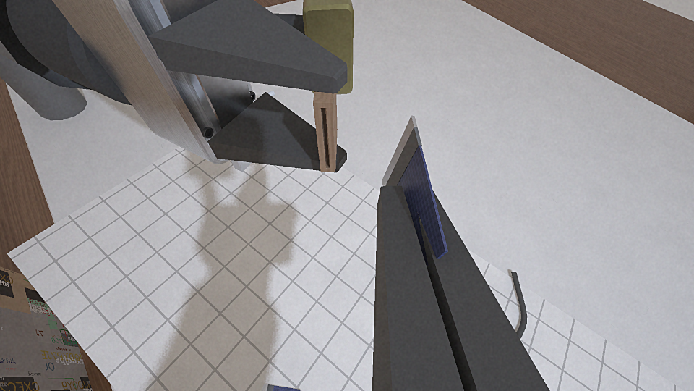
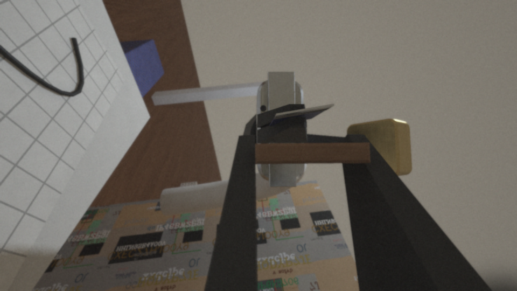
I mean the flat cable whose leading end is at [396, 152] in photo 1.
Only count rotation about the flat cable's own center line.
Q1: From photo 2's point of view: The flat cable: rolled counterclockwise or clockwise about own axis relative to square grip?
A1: counterclockwise
